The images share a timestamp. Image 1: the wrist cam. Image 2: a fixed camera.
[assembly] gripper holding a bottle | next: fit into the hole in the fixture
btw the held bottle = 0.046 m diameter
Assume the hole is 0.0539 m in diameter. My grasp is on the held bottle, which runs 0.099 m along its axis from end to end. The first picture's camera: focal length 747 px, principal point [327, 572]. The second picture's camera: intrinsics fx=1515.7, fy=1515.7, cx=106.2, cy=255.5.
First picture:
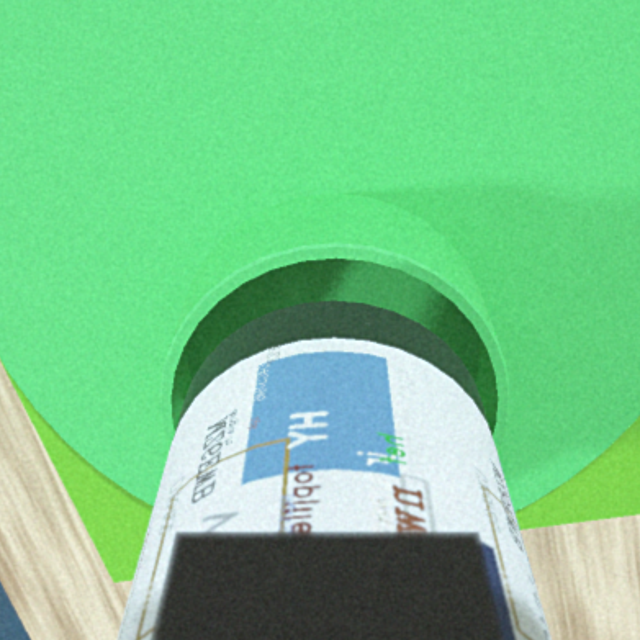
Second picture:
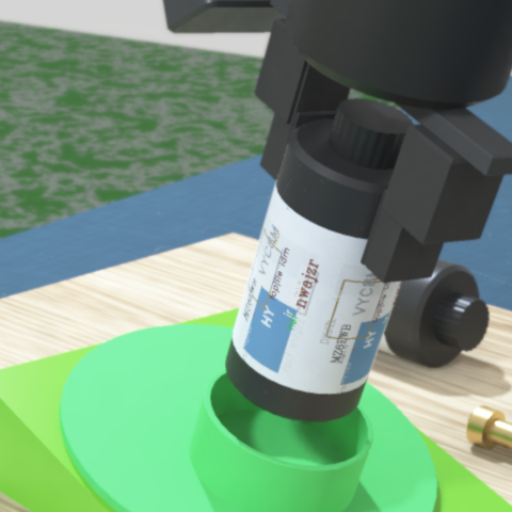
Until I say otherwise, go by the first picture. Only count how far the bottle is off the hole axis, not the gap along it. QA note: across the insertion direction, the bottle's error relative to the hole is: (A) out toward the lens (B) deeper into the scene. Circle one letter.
A
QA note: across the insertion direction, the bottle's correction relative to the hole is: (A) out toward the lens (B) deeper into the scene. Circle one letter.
B
